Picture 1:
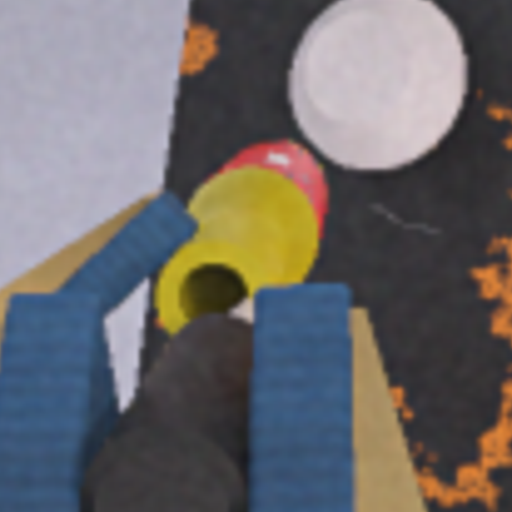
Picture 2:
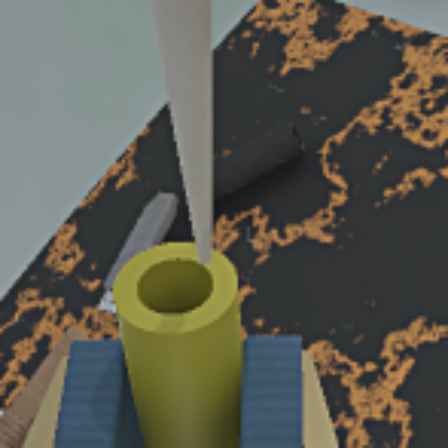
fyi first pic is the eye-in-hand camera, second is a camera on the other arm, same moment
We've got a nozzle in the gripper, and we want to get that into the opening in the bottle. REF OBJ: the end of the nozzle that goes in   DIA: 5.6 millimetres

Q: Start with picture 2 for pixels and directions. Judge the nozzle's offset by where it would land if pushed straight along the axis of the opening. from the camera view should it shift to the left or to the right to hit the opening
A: to the left
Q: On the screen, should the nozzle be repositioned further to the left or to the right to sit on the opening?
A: It should be repositioned further to the left.
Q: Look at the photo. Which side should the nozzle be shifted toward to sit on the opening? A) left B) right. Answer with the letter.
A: A
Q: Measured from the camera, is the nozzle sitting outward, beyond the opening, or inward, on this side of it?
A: Outward
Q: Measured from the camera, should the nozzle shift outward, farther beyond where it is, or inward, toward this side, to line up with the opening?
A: Inward
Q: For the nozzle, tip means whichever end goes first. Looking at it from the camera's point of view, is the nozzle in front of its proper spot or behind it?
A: behind
